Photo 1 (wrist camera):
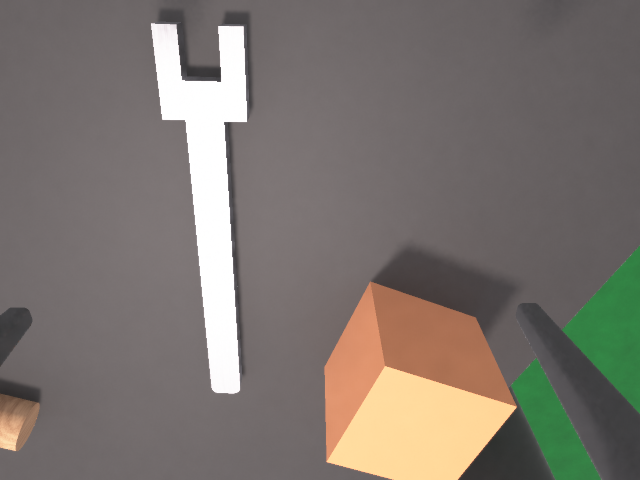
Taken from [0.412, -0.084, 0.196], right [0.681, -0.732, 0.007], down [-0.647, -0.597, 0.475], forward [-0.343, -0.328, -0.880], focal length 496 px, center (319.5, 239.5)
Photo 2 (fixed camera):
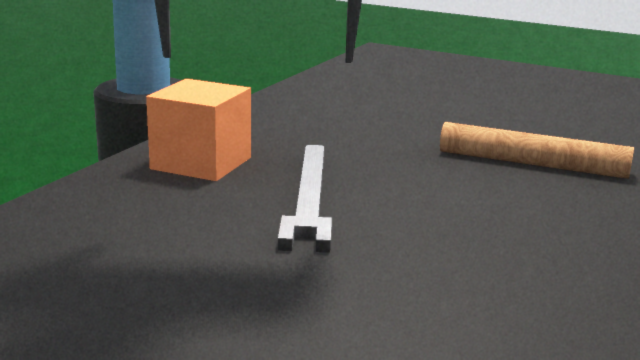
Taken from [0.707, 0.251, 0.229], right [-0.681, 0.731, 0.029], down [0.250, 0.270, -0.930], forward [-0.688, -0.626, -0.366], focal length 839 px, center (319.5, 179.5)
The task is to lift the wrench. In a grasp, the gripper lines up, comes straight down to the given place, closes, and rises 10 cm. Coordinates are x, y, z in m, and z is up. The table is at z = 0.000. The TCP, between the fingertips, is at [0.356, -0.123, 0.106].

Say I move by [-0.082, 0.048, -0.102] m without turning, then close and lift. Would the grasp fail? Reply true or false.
true

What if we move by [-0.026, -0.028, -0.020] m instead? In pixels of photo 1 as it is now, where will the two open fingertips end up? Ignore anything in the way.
[112, 378] and [477, 375]

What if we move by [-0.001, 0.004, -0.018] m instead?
[51, 265] and [477, 261]
